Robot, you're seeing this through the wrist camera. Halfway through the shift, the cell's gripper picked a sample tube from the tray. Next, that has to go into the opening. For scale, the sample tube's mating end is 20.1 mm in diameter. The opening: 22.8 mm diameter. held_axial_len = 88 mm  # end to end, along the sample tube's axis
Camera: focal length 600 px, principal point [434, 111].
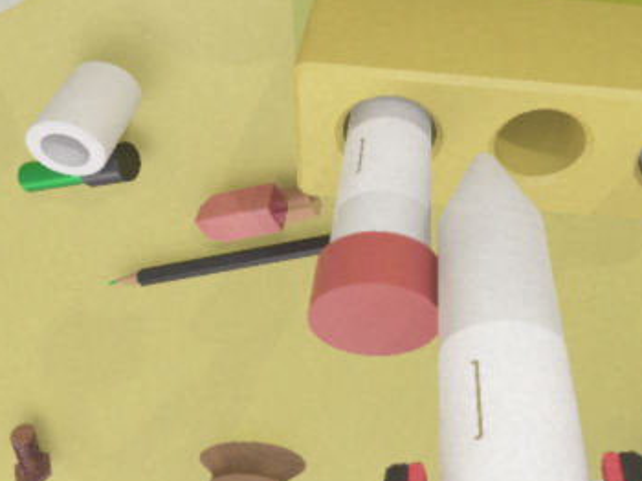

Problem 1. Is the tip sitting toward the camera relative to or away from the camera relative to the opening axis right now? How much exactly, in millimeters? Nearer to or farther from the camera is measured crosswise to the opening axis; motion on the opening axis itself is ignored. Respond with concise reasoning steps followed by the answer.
Tip at [483, 161], opening at [540, 149]
Gap along the axis ≈ 15.4 mm
Pushed straight in, it lands at [479, 114]
Its miss has a component of 42.9 px toward the camera
Scale that way ≈ 3.09 px/mm
Offset = 42.9 / 3.09 = 13.9 mm
Final answer: toward, 13.9 mm
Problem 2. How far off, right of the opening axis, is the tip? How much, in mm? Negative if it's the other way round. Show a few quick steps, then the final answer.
Tip at [483, 161], opening at [540, 149]
Gap along the axis ≈ 15.4 mm
Pushed straight in, it lands at [479, 114]
Its miss has a component of 55.7 px left
Scale that way ≈ 4.21 px/mm
Offset = 55.7 / 4.21 = 13.2 mm
Final answer: -13.2
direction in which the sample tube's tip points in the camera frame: [0.00, -0.64, 0.77]
